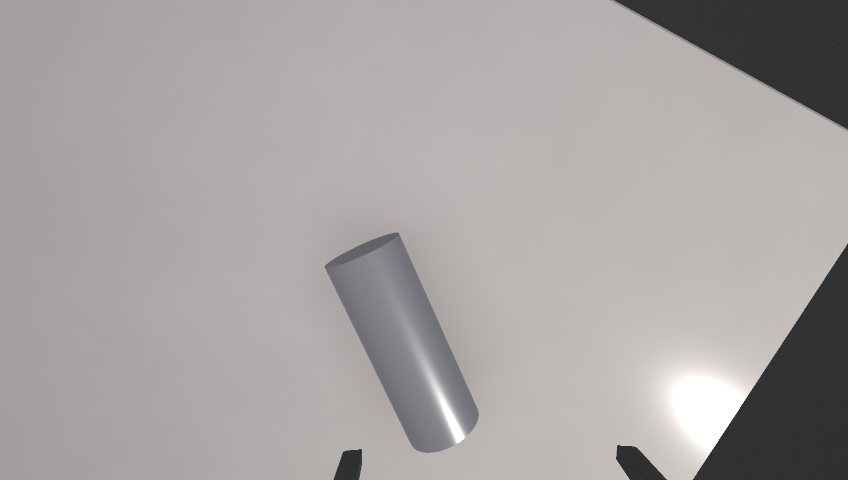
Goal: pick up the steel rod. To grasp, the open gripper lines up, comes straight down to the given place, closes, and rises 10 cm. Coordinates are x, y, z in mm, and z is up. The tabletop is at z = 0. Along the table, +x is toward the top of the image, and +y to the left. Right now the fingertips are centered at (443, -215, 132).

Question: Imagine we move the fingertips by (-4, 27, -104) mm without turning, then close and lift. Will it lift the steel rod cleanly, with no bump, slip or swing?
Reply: No

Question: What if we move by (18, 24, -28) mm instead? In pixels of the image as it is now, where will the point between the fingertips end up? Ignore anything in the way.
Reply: (404, 348)
